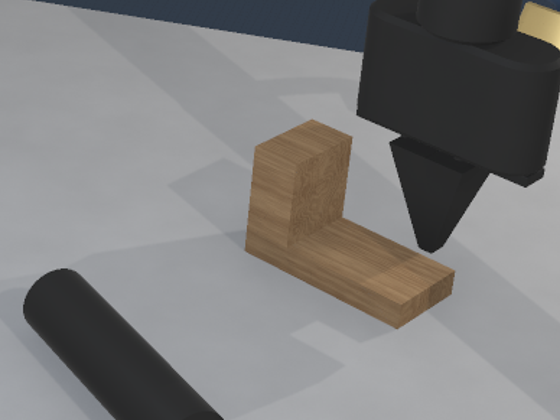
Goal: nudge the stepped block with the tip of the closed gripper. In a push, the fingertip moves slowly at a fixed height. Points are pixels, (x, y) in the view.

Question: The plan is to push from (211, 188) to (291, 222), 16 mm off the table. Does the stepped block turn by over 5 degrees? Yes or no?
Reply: No
